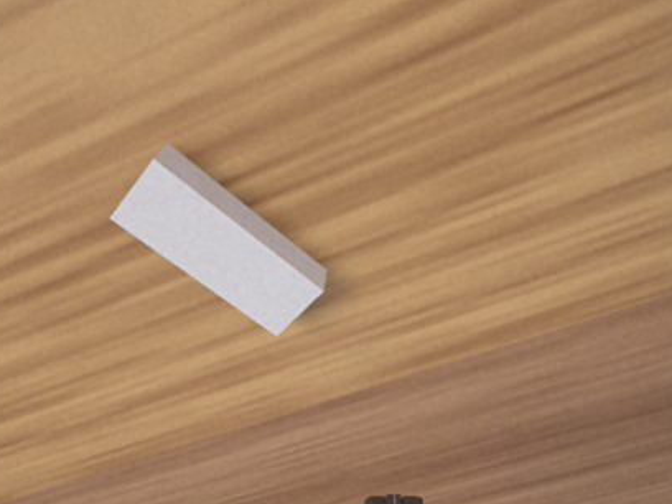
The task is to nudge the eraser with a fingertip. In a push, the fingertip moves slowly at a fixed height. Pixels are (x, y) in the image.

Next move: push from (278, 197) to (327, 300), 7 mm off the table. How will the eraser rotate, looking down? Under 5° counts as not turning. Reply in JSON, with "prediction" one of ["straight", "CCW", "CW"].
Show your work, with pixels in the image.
In the image, it goes mostly down.
The center of mass is at (225, 246).
The push's line passes right of the center of mass.
Pushing down, right of the center of mass, turns it clockwise.
Answer: {"prediction": "CW"}
